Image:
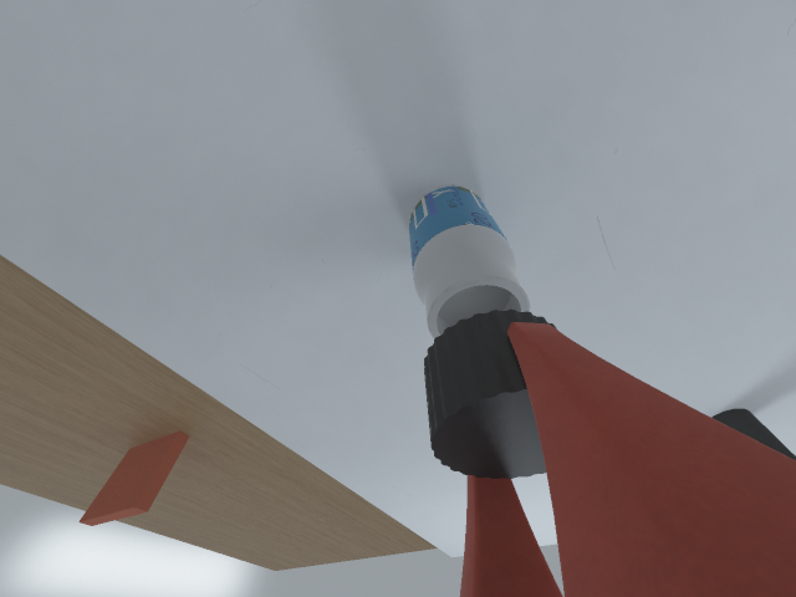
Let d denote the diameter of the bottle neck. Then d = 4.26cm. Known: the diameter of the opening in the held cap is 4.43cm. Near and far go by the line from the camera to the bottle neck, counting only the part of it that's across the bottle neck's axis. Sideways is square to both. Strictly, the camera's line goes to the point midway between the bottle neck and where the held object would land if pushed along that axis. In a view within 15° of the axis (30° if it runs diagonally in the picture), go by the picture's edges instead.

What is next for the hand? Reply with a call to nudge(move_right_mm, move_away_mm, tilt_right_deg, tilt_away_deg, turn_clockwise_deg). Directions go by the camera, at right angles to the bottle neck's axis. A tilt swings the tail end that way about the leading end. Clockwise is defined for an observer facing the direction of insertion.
nudge(0.1, 0.3, 0, 0, 0)
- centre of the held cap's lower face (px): (491, 362)
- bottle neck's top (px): (478, 319)
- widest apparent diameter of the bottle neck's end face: 101 px
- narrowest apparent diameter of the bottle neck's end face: 72 px
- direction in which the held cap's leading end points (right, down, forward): [0.00, -0.63, 0.78]
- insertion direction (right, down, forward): [0.00, -0.63, 0.78]
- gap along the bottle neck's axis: 23.8 mm
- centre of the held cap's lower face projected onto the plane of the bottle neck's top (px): (477, 319)
